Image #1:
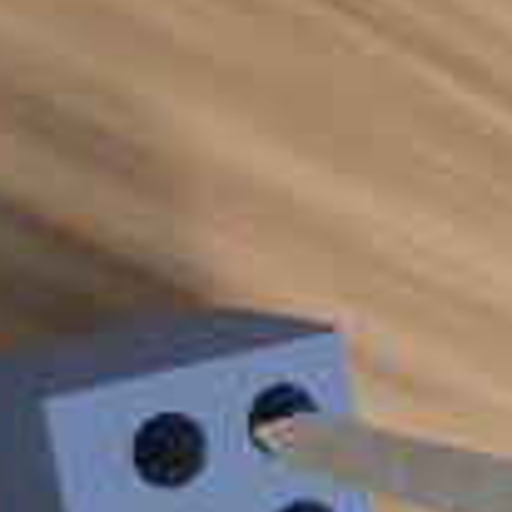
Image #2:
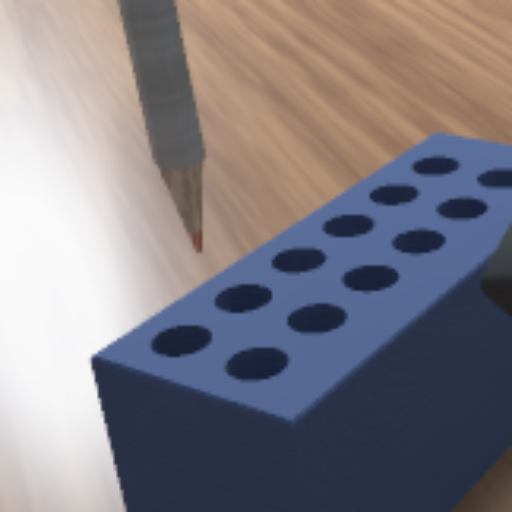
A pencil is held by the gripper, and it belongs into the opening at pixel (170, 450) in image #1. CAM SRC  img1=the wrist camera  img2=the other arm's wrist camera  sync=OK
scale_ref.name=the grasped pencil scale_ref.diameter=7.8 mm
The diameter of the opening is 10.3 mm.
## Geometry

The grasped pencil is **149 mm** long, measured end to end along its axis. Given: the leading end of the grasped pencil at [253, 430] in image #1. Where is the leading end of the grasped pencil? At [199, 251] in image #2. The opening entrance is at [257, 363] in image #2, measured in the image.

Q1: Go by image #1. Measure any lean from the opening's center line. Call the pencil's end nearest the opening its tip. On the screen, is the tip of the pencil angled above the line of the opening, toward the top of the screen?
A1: No
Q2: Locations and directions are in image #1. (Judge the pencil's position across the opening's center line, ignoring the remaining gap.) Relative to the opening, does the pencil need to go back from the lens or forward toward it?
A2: Forward toward the lens, 1 mm.
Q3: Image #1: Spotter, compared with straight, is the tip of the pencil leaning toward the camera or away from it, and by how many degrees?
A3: Toward the camera, 2°
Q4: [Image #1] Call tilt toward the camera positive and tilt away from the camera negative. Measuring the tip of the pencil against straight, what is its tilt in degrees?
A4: +2°
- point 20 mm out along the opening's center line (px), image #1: [224, 471]
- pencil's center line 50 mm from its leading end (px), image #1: [457, 483]
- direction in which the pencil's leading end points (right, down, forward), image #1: [-0.52, -0.10, 0.85]
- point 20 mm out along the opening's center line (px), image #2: [240, 252]
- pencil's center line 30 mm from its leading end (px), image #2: [158, 56]
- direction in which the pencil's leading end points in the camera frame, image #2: [0.09, 0.86, 0.50]
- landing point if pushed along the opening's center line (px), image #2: [219, 370]
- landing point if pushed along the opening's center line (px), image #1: [194, 411]
